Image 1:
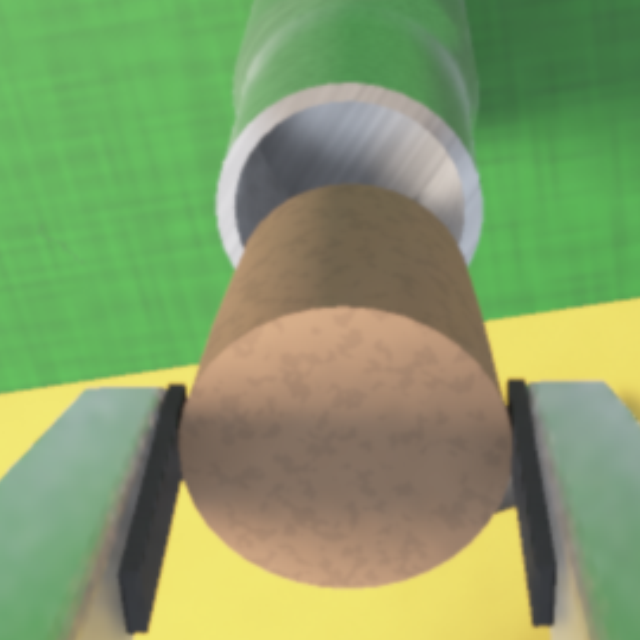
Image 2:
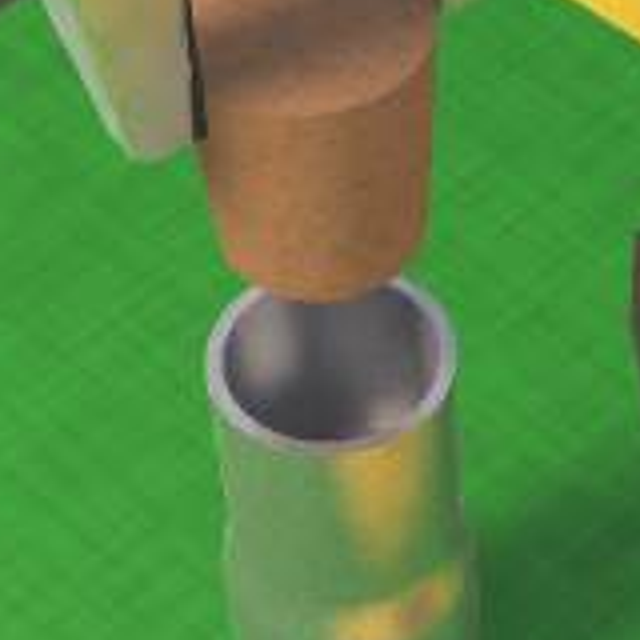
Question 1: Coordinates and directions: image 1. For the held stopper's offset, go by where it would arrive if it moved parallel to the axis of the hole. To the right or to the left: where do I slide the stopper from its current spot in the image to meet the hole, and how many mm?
To the left, 0.8 mm

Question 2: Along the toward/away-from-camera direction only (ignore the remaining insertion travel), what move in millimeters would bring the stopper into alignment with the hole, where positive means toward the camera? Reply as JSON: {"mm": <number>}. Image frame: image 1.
{"mm": -0.8}
